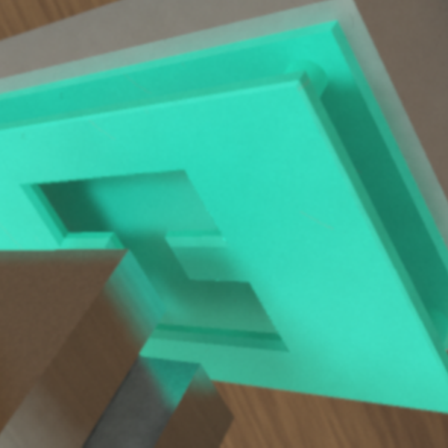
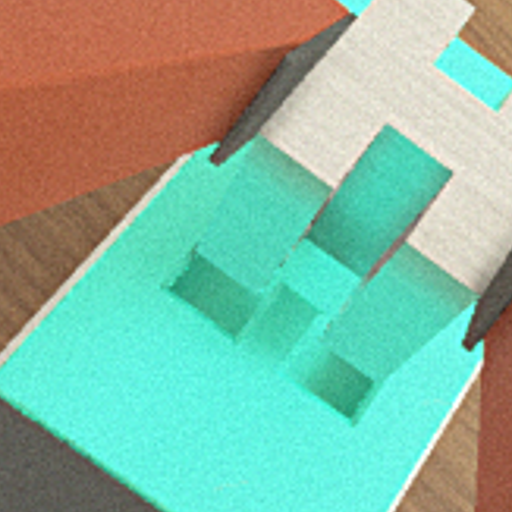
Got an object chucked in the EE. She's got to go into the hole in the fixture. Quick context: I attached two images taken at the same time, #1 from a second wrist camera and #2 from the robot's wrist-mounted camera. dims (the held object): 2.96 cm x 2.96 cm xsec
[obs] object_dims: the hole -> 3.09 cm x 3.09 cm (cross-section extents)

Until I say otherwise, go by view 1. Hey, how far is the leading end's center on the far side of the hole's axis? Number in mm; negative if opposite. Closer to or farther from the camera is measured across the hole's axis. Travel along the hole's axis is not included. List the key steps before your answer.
View 1: leading end at (99, 328), hole at (146, 262)
View 2: leading end at (353, 231), hole at (327, 265)
Let g be the gap along the axis, d the offset away from view 1's camera, and s the offset to the right in view 1
s ≈ -0.2 mm
In view 1 it looks 11.3 mm out along the axis: 0.83 g + 0.55 d = 11.3
In view 2 it looks -0.2 mm across the axis (right is positive): -0.65 d - 0.76 s = -0.2
Solving: g = 13.3 mm, d = 0.5 mm
Answer: 0.5
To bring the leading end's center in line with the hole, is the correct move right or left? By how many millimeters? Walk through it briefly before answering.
Leading end at (99, 328), hole at (146, 262)
Gap along the axis ≈ 13.2 mm
Pushed straight in, it lands at (143, 263)
Its miss has a component of 1.3 px left
Scale that way ≈ 6.86 px/mm
Offset = 1.3 / 6.86 = 0.2 mm
Answer: right, 0.2 mm
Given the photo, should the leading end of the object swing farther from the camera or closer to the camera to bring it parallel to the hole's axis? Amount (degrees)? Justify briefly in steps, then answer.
If it were straight, the object would be seen about 62° from end-on
It's seen about 62° from end-on
Its tail end leans 62 - 62 = 0°
Answer: 0°
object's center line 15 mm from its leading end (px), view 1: (42, 414)
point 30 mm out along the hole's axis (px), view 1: (36, 424)
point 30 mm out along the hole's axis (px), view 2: (387, 191)
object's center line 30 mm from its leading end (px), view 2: (419, 147)
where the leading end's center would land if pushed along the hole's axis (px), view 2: (328, 261)
